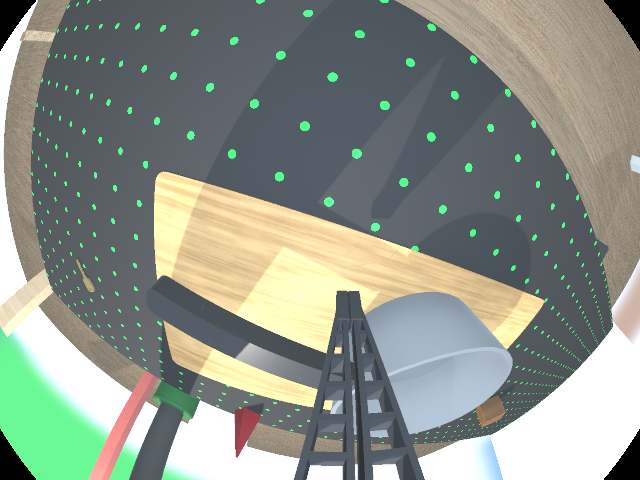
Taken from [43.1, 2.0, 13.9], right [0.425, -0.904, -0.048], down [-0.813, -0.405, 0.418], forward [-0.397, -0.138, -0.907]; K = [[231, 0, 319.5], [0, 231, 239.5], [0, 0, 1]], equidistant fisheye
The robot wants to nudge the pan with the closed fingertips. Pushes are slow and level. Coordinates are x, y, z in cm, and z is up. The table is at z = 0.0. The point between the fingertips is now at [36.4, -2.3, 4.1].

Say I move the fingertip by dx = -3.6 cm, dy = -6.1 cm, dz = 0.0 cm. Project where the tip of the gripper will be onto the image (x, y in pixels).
[396, 358]

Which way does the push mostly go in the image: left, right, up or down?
down

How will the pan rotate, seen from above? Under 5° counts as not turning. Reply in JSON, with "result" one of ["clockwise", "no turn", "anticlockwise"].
{"result": "no turn"}

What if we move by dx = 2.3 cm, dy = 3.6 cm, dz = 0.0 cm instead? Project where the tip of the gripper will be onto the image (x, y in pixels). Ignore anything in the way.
[302, 234]

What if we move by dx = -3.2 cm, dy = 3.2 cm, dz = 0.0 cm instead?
[273, 314]

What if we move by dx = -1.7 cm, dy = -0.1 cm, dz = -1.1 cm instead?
[334, 305]
